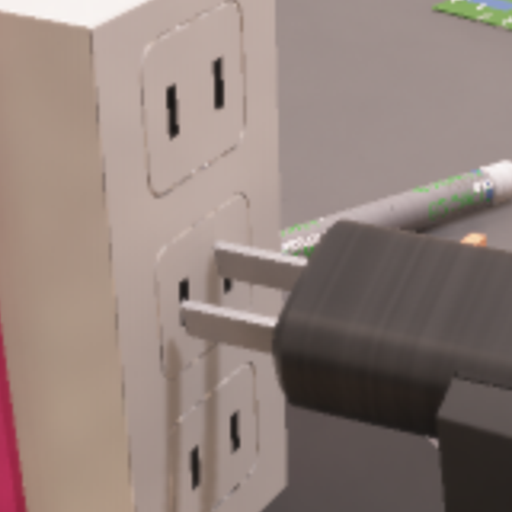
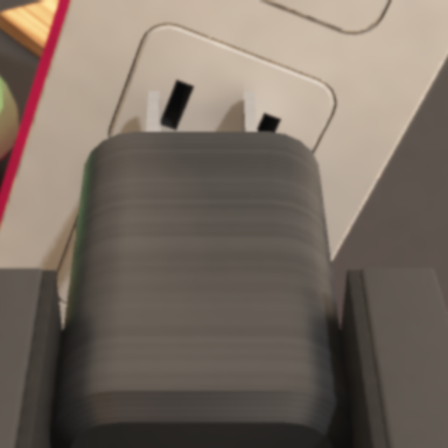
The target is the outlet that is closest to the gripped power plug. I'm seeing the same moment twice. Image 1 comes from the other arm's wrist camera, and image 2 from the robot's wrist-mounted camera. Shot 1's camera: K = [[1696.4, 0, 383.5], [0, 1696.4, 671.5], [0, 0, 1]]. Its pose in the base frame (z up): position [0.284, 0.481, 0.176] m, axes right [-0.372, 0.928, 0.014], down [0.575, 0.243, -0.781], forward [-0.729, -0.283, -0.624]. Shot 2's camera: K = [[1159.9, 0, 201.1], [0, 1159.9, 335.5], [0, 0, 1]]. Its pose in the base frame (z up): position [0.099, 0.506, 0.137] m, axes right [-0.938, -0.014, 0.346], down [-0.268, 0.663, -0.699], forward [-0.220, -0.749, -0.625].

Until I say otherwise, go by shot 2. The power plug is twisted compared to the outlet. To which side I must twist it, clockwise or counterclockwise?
Clockwise
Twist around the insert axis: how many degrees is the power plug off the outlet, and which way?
20°, counterclockwise
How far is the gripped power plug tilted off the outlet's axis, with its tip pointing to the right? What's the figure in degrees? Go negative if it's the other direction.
-5
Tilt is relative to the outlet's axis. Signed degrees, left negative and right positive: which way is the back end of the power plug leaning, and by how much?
+5°
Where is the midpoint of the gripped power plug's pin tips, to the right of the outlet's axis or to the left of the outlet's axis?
left
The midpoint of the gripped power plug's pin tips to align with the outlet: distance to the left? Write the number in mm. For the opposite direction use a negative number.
-3
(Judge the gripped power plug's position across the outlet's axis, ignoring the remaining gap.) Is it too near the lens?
Yes
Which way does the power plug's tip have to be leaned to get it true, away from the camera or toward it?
Away
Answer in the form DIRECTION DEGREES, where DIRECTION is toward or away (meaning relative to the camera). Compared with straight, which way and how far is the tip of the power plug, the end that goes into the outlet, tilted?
toward 3
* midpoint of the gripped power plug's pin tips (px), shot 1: (200, 287)
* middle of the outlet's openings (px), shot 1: (206, 285)
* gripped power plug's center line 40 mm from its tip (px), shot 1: (448, 340)
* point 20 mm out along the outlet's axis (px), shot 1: (320, 313)
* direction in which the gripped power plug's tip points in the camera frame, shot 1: [-0.94, -0.25, 0.25]
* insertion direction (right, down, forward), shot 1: [-0.90, -0.29, 0.34]
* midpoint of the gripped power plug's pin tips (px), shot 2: (201, 109)
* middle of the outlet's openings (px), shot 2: (219, 121)
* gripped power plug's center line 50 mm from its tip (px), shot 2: (201, 370)
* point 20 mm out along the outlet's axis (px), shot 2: (207, 201)
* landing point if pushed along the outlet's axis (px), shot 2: (202, 106)
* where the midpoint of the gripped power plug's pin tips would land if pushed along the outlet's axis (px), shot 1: (195, 286)
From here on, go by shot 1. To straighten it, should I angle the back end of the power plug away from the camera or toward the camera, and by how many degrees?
Toward the camera, 6 degrees
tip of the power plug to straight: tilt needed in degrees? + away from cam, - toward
+6°
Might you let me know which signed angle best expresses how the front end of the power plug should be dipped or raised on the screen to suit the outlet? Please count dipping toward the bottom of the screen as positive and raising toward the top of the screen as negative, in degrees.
-2°
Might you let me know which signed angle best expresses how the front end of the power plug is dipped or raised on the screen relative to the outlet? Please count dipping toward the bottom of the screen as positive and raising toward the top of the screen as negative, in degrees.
+2°
